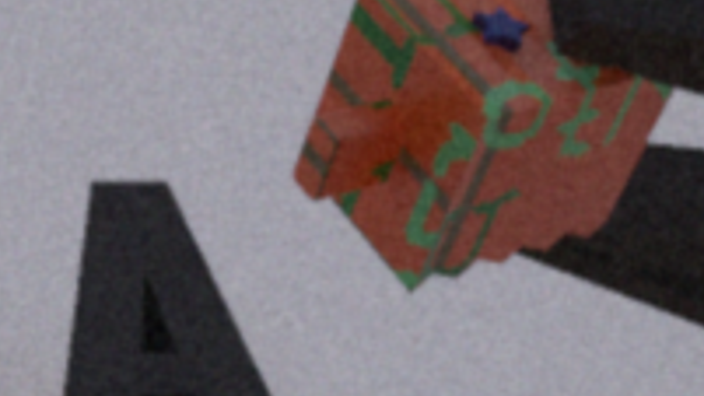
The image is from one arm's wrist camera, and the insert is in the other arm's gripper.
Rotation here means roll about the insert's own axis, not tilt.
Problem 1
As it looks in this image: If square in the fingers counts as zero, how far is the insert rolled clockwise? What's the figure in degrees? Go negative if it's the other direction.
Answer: -19
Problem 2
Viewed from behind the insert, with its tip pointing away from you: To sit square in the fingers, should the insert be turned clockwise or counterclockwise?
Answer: Counterclockwise
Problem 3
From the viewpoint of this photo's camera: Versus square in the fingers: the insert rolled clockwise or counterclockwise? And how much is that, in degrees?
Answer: Counterclockwise, 19°
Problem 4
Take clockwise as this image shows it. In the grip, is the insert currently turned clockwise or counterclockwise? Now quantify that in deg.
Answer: Counterclockwise, 19°
